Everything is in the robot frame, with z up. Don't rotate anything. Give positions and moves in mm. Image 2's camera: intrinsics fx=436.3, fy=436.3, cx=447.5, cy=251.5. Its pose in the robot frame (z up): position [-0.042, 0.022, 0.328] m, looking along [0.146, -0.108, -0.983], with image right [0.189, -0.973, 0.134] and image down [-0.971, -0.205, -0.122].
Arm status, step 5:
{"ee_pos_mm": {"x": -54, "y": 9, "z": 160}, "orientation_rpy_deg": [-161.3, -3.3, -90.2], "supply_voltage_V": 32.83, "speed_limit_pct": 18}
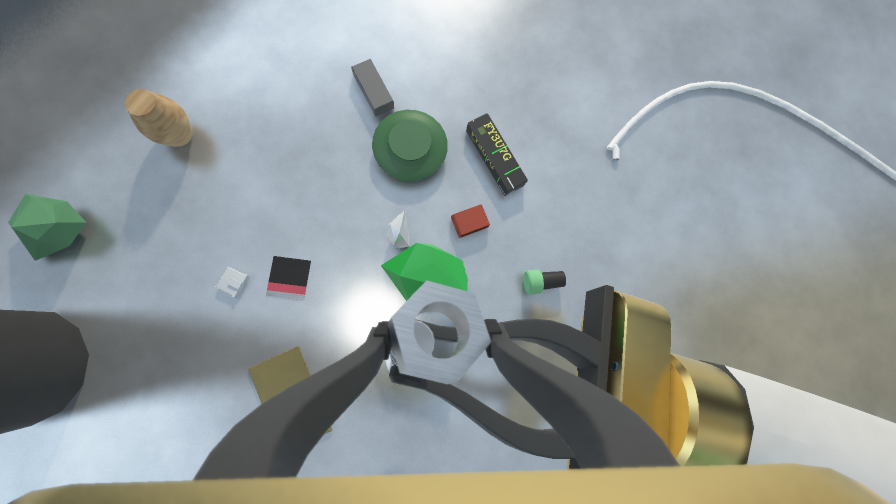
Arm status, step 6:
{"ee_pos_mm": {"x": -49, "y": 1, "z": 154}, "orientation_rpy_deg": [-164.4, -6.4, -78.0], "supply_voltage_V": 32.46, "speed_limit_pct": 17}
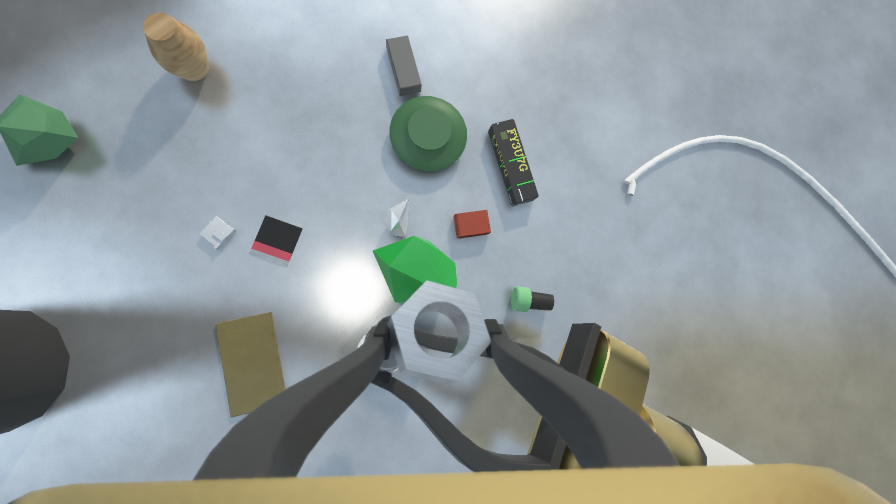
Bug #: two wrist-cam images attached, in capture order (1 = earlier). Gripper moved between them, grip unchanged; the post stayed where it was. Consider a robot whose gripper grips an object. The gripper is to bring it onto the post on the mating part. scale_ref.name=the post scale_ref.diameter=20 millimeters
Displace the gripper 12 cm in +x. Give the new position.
{"x": 71, "y": 1, "z": 154}
